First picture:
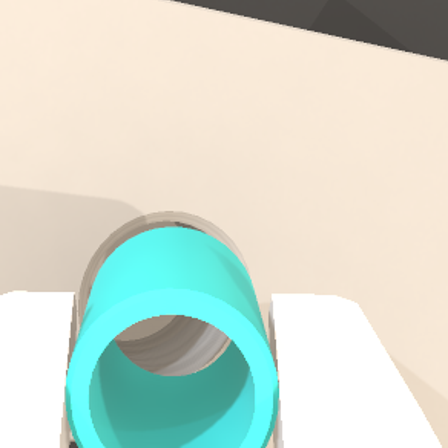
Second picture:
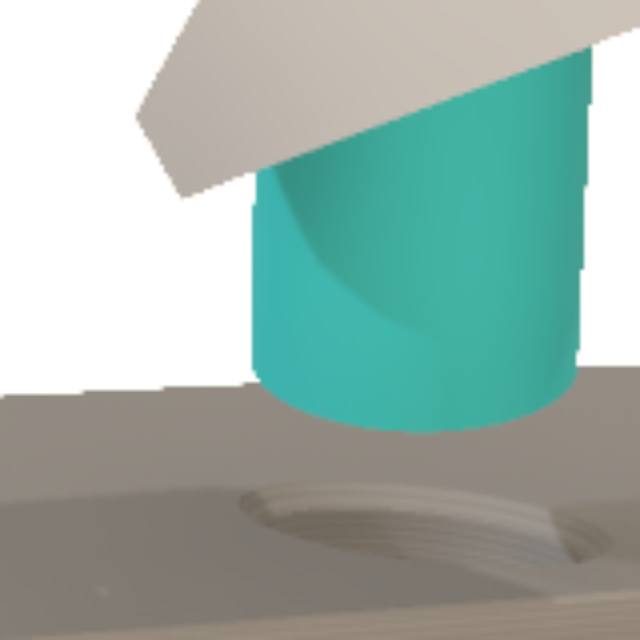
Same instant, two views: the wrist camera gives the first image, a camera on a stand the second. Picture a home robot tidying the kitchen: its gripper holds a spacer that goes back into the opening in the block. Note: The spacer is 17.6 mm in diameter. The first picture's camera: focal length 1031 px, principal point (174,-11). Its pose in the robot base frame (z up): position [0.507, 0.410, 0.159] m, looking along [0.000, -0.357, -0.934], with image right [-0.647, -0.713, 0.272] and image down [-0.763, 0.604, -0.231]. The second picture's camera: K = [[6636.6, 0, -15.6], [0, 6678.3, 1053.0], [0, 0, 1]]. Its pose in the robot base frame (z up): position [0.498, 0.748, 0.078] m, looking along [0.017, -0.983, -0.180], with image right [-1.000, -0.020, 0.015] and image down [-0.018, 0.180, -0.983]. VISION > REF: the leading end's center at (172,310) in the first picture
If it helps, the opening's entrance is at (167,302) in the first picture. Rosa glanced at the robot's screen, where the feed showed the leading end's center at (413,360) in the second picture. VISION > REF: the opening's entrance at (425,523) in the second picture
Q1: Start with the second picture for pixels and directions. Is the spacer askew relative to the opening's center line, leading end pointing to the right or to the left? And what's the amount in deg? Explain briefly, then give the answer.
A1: Leading end at (413,360)
10 mm back along its center line: (419,186)
If it were straight, that would be at (435,173)
The difference has a component of 14.0 px to the left
At about 18.95 px/mm, that's 14.0 / 18.95 = 0.7 mm
Its back end leans asin(0.7 / 10) = 4° that way, so its leading end points to the right
Final answer: 4 degrees right
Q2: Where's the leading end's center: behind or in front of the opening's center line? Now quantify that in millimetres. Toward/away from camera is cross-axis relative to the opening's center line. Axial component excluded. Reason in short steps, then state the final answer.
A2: The second picture: leading end at (413,360), opening at (425,523)
The first picture: leading end at (172,310), opening at (167,302)
Let g be the gap along the axis, d the offset away from the second picture's camera, and s the offset to the right in the second picture
s ≈ -1.7 mm
In the second picture it looks 8.5 mm out along the axis: 0.98 g + 0.2 d = 8.5
In the first picture it looks 0.3 mm across the axis (down is positive): -0.97 d + 0.26 s = 0.3
Solving: g = 8.8 mm, d = -0.8 mm
Final answer: 0.8 mm in front
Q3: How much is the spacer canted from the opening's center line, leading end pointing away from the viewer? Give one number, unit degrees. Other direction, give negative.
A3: 15
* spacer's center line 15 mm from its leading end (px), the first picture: (172,361)
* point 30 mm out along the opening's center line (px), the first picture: (253,370)
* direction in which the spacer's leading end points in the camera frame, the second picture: [0.00, 0.86, 0.51]
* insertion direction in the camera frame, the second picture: [-0.10, 0.95, 0.28]
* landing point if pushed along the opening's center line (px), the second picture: (395,522)
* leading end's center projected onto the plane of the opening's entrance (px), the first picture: (153,295)
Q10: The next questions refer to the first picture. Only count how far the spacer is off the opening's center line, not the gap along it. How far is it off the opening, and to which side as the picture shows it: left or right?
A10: 1.6 mm to the left
